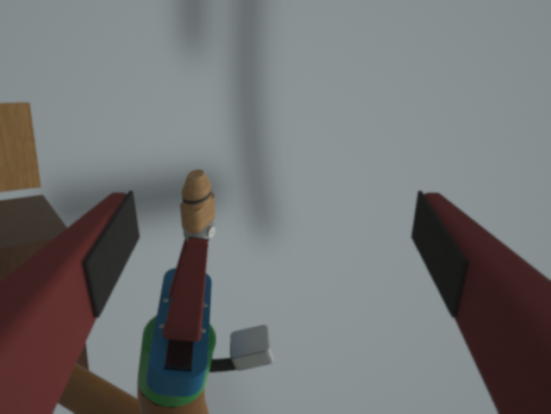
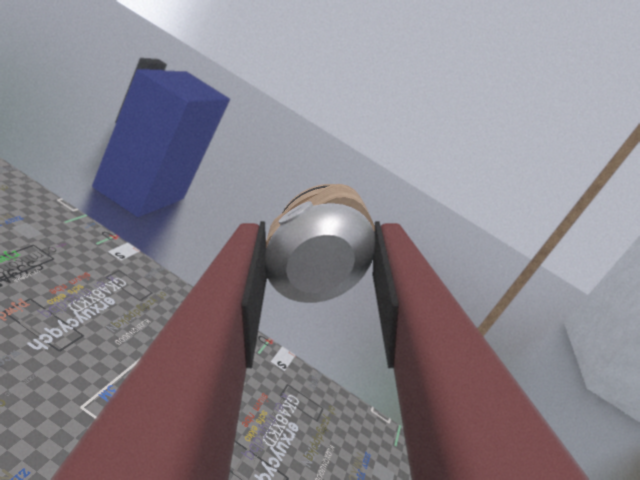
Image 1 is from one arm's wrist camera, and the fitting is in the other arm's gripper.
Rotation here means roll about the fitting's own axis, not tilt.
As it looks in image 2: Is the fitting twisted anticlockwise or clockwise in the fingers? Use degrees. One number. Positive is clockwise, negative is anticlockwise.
-31
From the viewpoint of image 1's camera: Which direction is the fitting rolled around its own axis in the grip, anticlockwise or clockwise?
Clockwise
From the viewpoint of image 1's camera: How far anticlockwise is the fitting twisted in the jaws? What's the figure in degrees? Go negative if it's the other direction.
-31
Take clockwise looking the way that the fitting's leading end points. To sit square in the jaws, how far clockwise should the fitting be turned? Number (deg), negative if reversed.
31
